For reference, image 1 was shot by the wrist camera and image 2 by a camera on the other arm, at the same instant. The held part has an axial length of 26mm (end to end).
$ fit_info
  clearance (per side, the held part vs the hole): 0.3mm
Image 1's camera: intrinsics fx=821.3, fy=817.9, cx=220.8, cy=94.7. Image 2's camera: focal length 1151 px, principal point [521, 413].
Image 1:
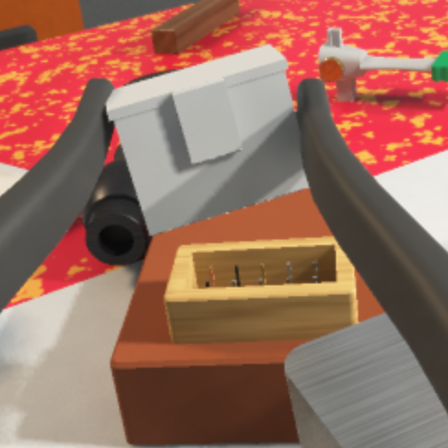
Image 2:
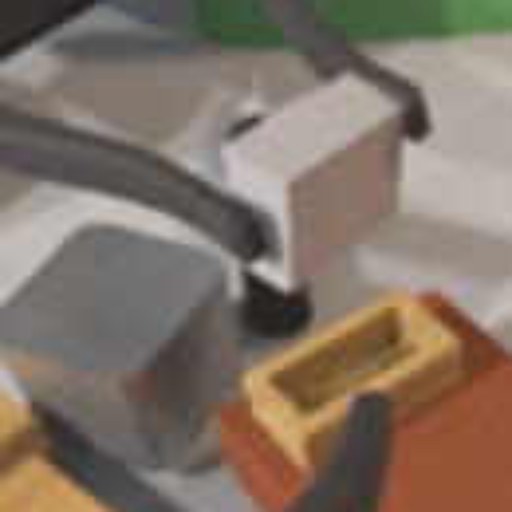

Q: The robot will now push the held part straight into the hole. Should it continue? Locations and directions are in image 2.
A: No. Tilt the held part's rear end 9° left, pivoting on its lower end. Turn it 16° clockwise, as seen from its rear end. Move the held part 2.0 mm right and 12.0 mm closer to the camera. Then guide it straight in.
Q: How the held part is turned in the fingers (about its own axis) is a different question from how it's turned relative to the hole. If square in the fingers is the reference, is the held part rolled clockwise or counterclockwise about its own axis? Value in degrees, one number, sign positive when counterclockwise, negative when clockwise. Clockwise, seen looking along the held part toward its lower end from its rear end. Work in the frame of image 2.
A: 10
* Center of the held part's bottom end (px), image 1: [226, 198]
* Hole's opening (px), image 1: [260, 266]
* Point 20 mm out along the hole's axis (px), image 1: [250, 187]
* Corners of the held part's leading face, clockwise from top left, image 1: [145, 208], [295, 163], [313, 186], [150, 237]
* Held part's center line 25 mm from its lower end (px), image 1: [194, 82]
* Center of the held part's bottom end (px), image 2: [318, 237]
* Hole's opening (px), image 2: [352, 358]
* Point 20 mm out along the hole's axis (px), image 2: [339, 289]
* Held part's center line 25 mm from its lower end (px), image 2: [318, 131]
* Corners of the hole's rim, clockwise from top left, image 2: [265, 377], [396, 303], [437, 341], [304, 419]
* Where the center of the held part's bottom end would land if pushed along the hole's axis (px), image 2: [335, 321]
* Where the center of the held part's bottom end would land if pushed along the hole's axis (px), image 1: [240, 297]
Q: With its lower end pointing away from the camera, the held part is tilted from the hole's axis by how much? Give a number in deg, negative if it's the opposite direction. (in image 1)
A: -5
